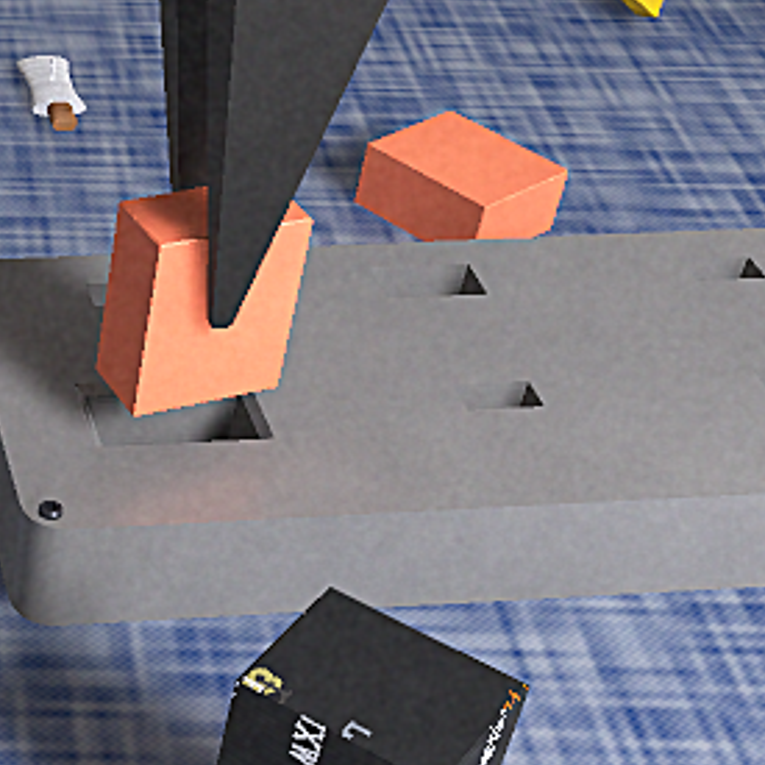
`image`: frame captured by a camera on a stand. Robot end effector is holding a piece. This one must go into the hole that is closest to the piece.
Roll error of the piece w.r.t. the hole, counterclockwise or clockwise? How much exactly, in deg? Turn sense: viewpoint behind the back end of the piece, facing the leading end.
13.7° counterclockwise

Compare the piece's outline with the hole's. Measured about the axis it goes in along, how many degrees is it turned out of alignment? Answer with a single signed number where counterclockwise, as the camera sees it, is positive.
+13.7 degrees

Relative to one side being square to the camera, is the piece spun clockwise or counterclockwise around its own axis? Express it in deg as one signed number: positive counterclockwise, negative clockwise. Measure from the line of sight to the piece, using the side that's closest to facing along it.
33.2

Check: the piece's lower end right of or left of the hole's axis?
Right

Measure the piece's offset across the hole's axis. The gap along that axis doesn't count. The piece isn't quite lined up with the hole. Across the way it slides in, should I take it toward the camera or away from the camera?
away

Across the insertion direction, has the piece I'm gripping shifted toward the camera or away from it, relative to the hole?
It has shifted toward the camera.

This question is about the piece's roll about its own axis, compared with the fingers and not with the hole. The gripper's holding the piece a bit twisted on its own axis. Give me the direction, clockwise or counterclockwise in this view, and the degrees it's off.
Counterclockwise, 10.5°

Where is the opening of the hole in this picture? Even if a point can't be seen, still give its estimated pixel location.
(173, 410)

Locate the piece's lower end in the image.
(185, 379)

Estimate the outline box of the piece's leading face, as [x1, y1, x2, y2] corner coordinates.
[95, 342, 276, 417]

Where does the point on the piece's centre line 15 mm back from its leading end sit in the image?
(196, 318)

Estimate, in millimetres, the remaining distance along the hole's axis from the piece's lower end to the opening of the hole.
11.0 mm

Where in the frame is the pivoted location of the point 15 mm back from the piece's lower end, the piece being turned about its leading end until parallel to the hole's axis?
(196, 318)

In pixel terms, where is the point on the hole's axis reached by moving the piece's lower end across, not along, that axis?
(180, 368)

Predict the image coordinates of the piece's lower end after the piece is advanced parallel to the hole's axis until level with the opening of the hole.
(178, 422)
